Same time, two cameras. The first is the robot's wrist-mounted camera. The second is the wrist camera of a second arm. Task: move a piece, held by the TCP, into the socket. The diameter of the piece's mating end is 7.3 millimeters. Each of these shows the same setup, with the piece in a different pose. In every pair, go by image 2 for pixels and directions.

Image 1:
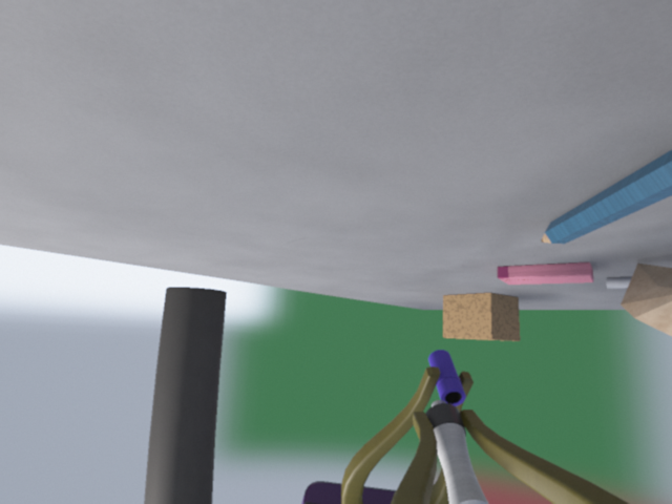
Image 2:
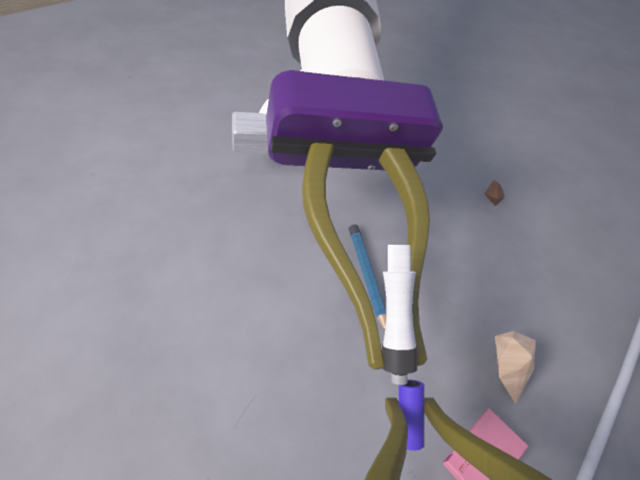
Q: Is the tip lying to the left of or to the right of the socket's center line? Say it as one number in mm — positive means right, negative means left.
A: -5.4
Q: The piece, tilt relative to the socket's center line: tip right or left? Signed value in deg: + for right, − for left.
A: 0
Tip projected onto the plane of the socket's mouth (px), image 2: (399, 386)

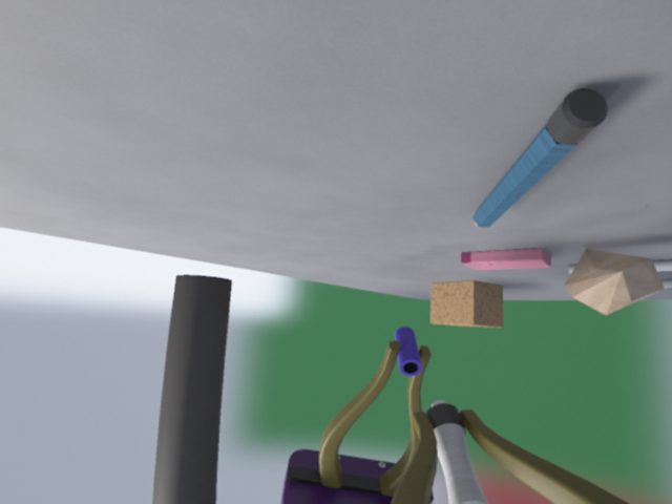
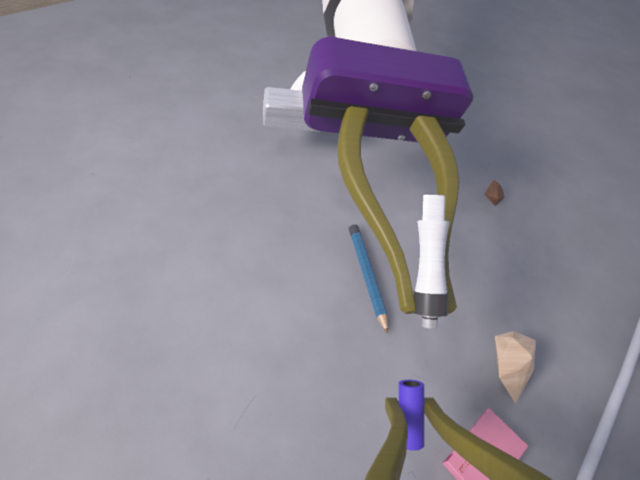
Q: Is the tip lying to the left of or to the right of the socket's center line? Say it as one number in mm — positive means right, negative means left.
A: 8.4
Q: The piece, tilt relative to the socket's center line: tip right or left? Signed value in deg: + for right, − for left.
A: -2
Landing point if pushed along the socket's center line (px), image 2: (429, 381)

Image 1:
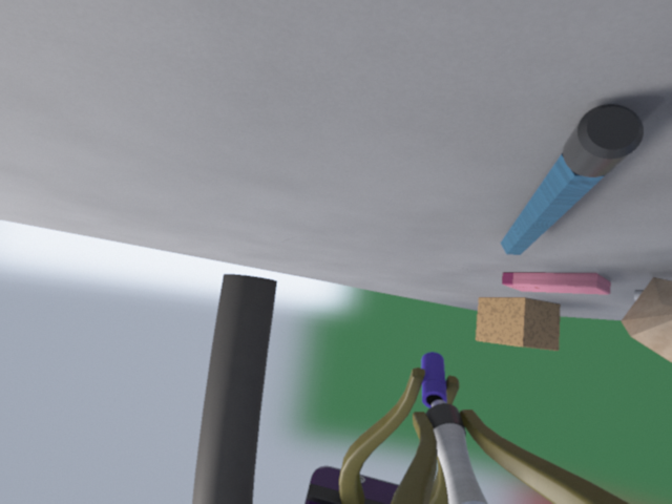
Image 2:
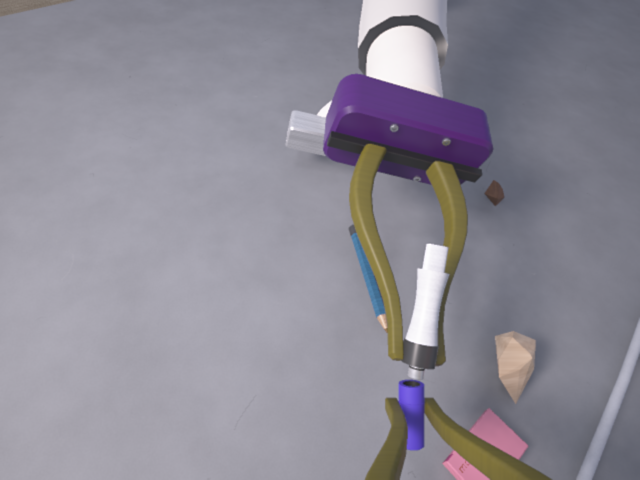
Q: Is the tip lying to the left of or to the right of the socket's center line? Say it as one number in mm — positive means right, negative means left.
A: 1.8
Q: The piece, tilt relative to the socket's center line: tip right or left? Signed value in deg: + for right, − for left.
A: -10
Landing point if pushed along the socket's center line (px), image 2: (415, 383)

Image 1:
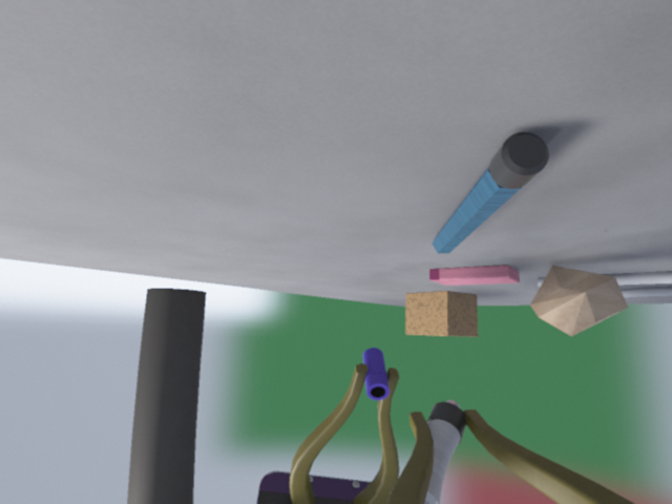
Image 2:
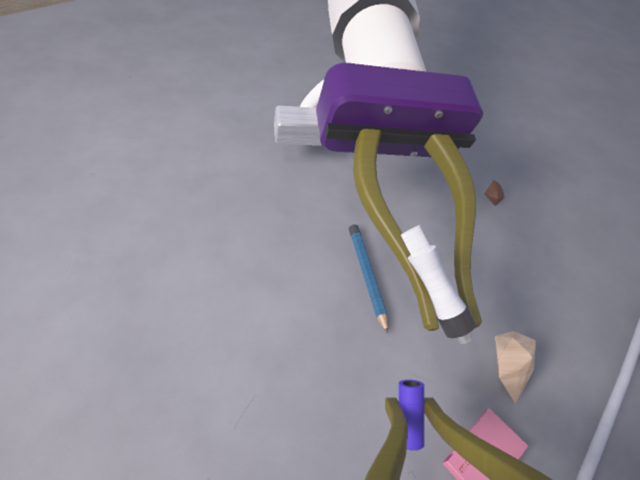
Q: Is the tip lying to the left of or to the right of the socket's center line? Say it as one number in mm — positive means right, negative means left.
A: 25.5
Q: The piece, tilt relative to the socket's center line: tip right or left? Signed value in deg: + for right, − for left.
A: 25
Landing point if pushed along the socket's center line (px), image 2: (466, 373)

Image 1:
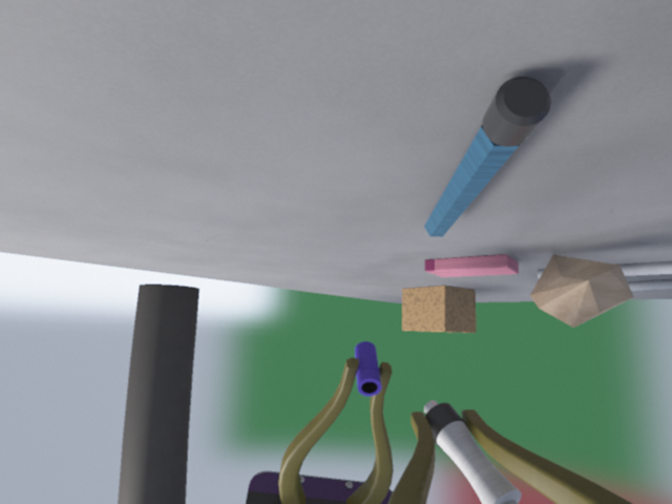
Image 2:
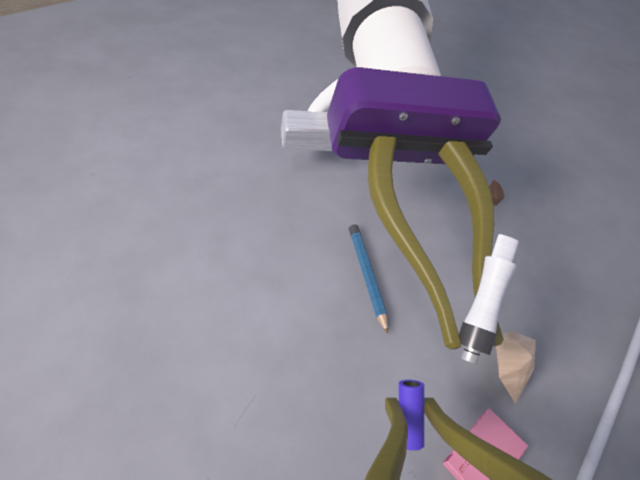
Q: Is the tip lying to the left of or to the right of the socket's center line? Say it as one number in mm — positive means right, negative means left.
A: 25.9
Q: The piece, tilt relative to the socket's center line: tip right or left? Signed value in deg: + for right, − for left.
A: -18
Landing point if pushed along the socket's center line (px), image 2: (468, 381)
